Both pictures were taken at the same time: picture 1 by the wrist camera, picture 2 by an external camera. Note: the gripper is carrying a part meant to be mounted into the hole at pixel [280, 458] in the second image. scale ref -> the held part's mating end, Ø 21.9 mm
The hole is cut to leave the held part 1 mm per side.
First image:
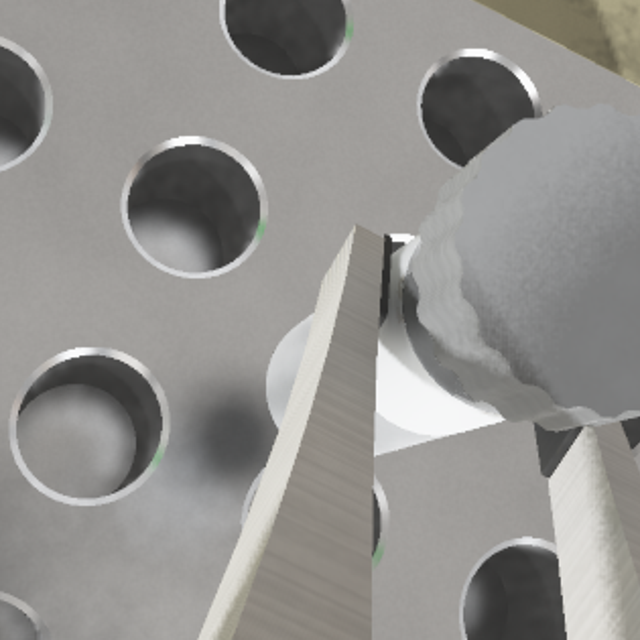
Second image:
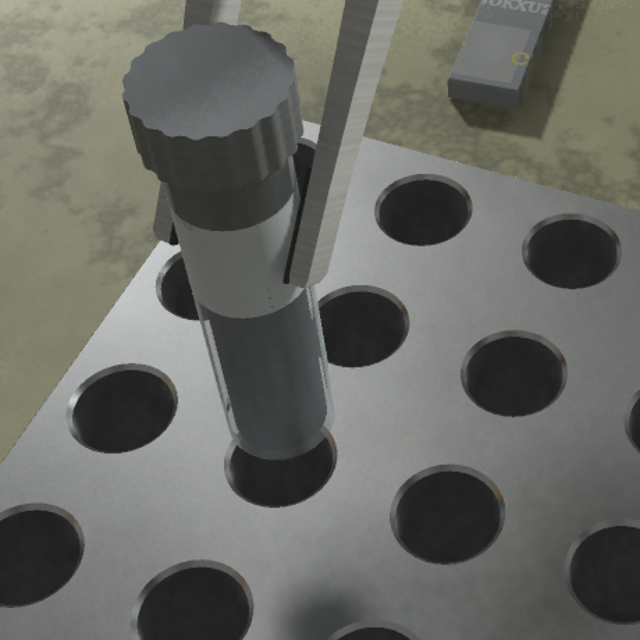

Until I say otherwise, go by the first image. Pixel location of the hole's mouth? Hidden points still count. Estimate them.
[316, 522]
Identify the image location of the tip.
[338, 387]
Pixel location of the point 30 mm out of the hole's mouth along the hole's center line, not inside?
[361, 516]
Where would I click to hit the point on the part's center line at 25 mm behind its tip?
[384, 364]
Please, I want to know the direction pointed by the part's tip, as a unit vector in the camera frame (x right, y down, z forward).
[-0.32, 0.28, 0.91]
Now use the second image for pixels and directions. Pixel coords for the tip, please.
[282, 417]
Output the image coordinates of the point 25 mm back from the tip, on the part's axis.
[266, 343]
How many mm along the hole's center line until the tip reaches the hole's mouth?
42.3 mm
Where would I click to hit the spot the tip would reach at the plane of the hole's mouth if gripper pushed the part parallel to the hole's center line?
[305, 525]
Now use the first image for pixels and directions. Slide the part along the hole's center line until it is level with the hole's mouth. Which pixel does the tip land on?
[279, 416]
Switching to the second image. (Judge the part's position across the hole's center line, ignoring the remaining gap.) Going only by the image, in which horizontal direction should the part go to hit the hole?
Leftward
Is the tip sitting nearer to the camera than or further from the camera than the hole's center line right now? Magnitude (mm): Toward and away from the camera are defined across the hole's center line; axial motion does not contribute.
19.1 mm nearer
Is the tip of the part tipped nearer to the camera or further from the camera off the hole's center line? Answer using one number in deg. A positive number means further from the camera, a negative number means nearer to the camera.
0
